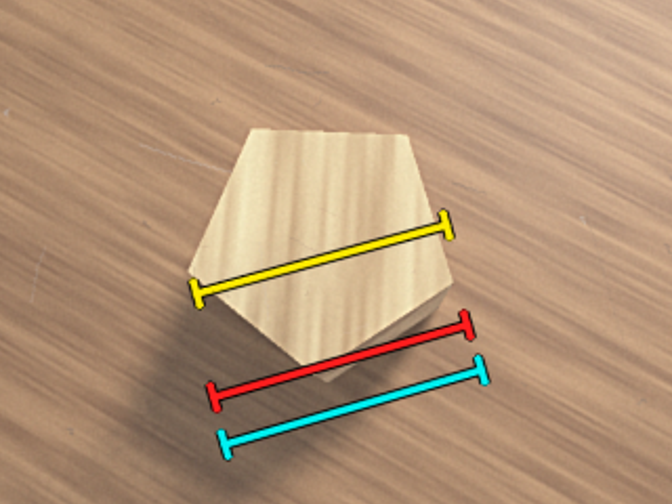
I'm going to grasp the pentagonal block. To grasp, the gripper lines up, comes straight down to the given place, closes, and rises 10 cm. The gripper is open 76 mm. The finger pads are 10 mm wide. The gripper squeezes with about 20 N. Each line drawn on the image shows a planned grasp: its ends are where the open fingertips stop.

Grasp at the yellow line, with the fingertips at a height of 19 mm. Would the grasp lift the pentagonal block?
Yes
